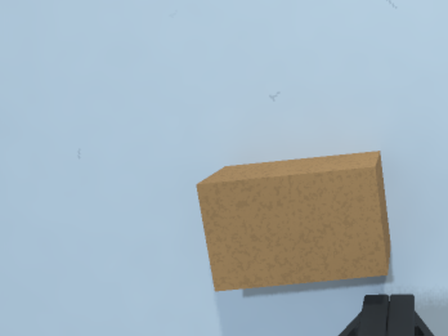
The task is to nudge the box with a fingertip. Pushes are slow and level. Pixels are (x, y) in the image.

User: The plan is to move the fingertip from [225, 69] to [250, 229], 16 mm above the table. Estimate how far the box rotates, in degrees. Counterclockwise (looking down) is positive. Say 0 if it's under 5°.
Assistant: 25
